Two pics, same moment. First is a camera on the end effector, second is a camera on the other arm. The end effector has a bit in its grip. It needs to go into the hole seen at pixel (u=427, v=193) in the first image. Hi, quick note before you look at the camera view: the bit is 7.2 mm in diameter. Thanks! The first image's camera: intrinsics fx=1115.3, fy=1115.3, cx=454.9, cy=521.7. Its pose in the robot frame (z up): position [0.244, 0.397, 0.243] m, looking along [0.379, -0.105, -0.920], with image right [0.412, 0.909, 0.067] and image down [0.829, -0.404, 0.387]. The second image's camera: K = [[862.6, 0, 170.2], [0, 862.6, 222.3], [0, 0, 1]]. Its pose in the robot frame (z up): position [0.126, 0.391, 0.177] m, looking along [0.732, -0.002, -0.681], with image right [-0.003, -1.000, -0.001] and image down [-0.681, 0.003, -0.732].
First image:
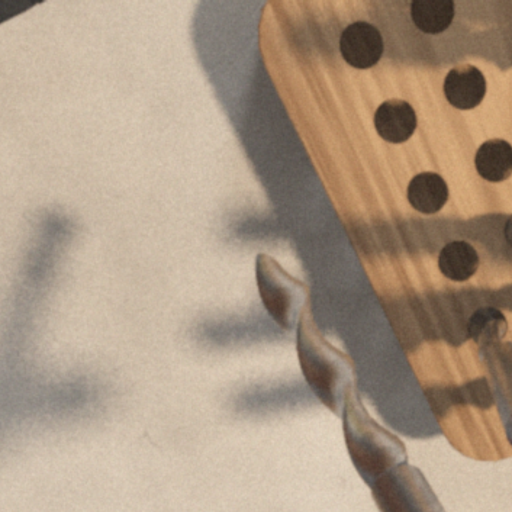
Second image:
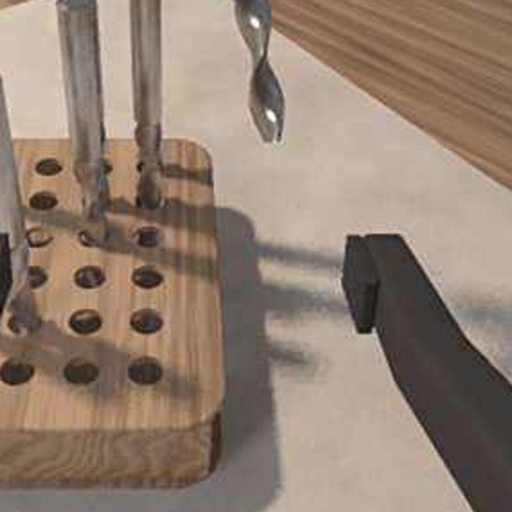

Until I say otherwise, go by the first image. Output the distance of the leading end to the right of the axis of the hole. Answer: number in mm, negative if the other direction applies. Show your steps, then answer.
Leading end at (270, 268), hole at (427, 193)
Gap along the axis ≈ 45.7 mm
Pushed straight in, it lands at (290, 226)
Its miss has a component of 137.7 px to the left
Scale that way ≈ 5.28 px/mm
Offset = 137.7 / 5.28 = 26.1 mm
=> -26.1
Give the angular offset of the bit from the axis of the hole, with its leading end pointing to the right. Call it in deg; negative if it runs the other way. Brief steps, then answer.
Leading end at (270, 268)
50 mm back along its center line: (398, 487)
If it were straight, that would be at (231, 349)
The difference has a component of 155.1 px to the right
At about 8.47 px/mm, that's 155.1 / 8.47 = 18.3 mm
Its tail end leans asin(18.3 / 50) = 21° that way, so its leading end points to the left
=> -21
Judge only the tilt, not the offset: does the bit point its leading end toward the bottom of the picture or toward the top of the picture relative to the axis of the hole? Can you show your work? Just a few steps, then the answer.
Leading end at (270, 268)
50 mm back along its center line: (398, 487)
If it were straight, that would be at (231, 349)
The difference has a component of 162.5 px toward the bottom of the picture
At about 8.07 px/mm, that's 162.5 / 8.07 = 20.1 mm
Its tail end leans asin(20.1 / 50) = 24° that way, so its leading end points toward the top of the picture
=> up
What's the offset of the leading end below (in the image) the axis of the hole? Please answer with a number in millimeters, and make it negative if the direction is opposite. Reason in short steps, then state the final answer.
Leading end at (270, 268), hole at (427, 193)
Gap along the axis ≈ 45.7 mm
Pushed straight in, it lands at (290, 226)
Its miss has a component of 31.7 px toward the bottom of the picture
Scale that way ≈ 5.43 px/mm
Offset = 31.7 / 5.43 = 5.8 mm
=> 5.8
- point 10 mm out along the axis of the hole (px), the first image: (430, 199)
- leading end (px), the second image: (272, 140)
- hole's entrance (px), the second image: (147, 277)
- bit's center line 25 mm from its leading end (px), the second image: (253, 16)
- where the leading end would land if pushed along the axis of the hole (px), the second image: (257, 293)
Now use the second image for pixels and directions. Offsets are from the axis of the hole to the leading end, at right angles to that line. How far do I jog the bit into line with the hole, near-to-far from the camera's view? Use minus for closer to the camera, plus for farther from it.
+4.0 mm
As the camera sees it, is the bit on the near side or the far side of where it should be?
the near side
